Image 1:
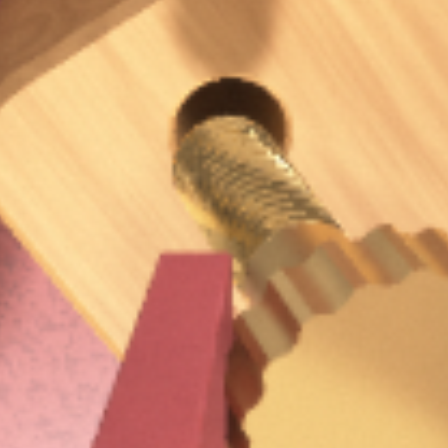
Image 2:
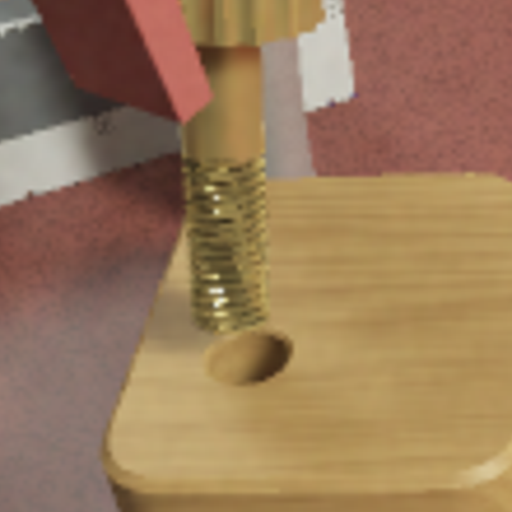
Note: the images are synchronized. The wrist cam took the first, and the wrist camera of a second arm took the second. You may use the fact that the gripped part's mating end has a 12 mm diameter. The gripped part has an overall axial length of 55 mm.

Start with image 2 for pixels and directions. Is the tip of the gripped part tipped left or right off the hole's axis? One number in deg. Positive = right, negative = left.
-9

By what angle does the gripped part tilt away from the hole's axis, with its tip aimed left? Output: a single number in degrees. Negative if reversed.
9

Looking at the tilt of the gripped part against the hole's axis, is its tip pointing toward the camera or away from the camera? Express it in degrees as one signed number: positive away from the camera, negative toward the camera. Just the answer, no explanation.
-9

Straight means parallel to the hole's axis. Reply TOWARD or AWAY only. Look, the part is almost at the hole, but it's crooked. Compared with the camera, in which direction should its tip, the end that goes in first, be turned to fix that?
AWAY

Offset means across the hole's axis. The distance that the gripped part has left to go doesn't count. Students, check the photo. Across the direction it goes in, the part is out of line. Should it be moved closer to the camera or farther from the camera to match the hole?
Farther

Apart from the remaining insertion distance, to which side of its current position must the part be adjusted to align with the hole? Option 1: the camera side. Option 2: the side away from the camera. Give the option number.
2

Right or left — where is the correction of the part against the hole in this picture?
Right

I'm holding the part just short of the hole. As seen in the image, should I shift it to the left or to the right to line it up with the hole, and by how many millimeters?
To the right, 1.1 mm
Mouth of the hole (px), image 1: (230, 132)
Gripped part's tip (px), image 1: (222, 163)
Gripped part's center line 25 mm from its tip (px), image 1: (294, 266)
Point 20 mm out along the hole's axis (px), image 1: (242, 212)
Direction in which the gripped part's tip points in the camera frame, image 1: [-0.35, -0.28, 0.89]
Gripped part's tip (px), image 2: (231, 318)
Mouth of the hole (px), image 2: (247, 355)
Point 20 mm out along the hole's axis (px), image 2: (223, 251)
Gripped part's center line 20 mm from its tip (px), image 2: (225, 196)
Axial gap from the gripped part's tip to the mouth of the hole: 8.3 mm
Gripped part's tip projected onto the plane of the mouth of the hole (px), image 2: (241, 359)
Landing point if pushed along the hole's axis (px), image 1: (218, 132)
